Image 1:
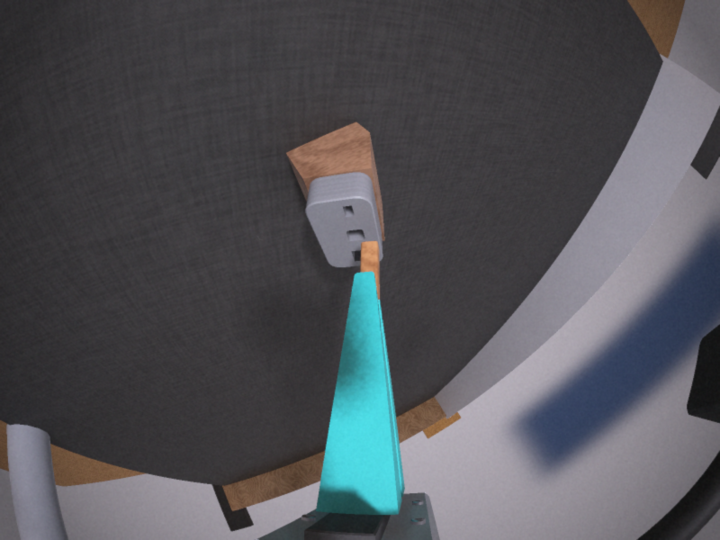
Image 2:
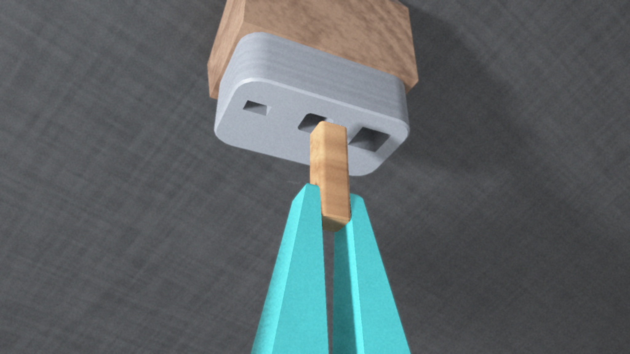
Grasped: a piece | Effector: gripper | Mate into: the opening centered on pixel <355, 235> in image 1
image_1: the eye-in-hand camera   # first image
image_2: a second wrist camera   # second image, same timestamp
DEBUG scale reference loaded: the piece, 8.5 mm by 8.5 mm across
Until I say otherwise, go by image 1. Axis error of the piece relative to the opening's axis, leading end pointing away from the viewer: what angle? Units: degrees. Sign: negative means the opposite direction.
-1

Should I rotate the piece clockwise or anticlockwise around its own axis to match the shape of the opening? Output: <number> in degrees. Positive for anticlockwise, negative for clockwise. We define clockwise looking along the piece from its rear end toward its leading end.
0

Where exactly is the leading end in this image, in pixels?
[370, 245]

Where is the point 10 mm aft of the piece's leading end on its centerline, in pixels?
[370, 262]

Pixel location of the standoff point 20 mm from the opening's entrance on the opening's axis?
[355, 266]

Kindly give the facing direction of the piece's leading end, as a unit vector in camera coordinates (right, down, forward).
[0.03, -0.85, 0.53]

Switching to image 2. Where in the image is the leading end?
[328, 130]

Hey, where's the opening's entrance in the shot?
[315, 124]

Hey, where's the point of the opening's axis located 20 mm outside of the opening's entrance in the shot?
[315, 180]

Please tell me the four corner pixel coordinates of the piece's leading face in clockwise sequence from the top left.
[321, 120], [346, 126], [334, 140], [310, 134]

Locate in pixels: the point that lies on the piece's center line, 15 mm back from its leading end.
[329, 175]

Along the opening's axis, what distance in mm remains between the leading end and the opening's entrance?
8 mm

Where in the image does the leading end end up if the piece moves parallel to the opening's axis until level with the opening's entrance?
[327, 110]

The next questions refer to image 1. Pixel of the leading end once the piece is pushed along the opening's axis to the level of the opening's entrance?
[369, 234]

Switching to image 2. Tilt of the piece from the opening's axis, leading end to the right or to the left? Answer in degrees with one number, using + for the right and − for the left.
0

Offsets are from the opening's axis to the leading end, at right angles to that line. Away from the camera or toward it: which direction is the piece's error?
Toward the camera.
